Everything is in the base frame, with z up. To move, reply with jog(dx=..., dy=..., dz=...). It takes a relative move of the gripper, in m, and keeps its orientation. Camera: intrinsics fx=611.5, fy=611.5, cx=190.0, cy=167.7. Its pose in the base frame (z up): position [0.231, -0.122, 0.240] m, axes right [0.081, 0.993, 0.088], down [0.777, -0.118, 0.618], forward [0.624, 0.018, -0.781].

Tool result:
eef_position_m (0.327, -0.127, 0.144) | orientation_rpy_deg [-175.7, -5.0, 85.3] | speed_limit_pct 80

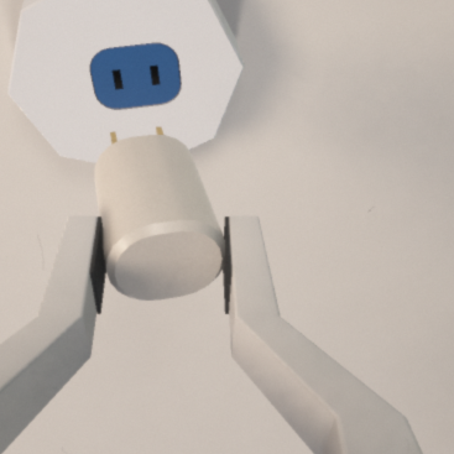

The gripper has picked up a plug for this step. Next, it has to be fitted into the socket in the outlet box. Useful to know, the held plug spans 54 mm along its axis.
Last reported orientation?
[-175.7, -5.0, 85.3]
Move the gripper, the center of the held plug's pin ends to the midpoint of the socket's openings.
jog(dx=0.005, dy=0.000, dz=-0.043)
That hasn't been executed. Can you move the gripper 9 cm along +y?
jog(dx=0.000, dy=0.090, dz=0.000)
